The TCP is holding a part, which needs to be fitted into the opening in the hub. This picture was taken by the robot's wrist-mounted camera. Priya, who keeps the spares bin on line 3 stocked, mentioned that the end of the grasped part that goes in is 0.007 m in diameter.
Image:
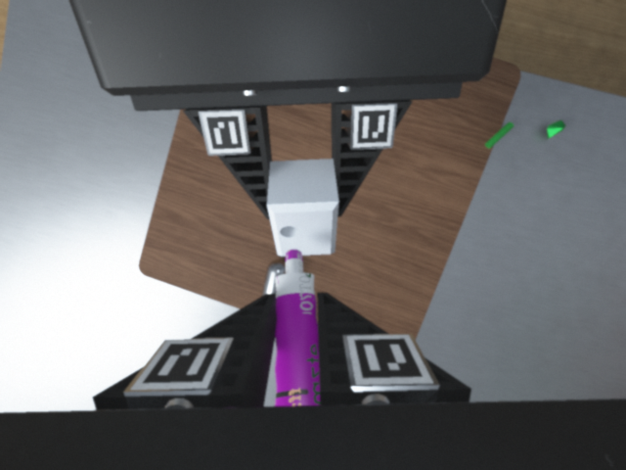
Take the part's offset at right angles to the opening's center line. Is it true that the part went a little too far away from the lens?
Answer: Yes

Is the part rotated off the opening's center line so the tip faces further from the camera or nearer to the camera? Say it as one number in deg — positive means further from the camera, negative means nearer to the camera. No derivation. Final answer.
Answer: 0

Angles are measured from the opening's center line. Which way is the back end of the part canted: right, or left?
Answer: It's canted right.

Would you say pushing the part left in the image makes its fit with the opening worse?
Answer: No

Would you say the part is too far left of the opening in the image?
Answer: No
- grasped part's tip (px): (293, 253)
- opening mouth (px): (289, 231)
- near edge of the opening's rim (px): (288, 226)
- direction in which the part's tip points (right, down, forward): [-0.08, -0.79, 0.60]
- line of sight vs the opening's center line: 52°

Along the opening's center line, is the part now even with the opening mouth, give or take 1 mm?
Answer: no
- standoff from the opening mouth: 10 mm
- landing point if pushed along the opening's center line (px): (293, 233)
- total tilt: 2°
